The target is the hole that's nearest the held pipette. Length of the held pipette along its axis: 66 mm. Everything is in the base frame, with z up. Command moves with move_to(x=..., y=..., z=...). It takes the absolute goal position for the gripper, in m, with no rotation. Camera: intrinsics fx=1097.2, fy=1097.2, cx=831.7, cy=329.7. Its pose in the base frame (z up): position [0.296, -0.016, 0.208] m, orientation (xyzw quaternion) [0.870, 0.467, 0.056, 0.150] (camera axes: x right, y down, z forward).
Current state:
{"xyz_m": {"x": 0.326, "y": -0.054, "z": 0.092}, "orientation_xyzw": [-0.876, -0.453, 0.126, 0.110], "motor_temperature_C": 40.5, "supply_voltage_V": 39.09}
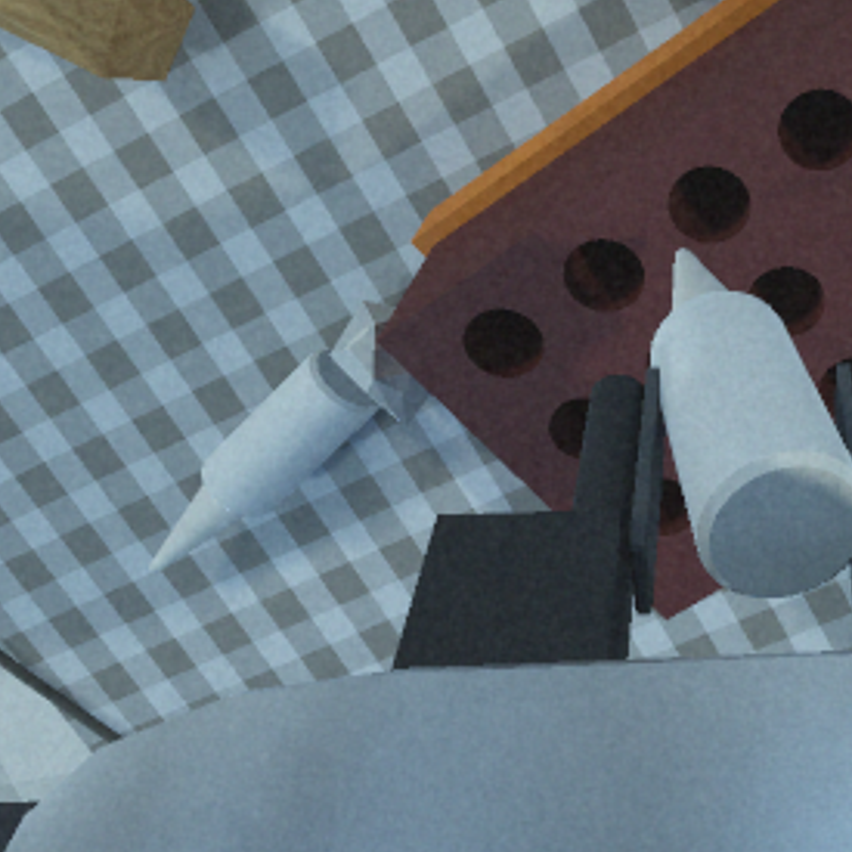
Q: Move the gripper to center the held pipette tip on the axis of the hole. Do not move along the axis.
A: move_to(x=0.325, y=-0.049, z=0.092)
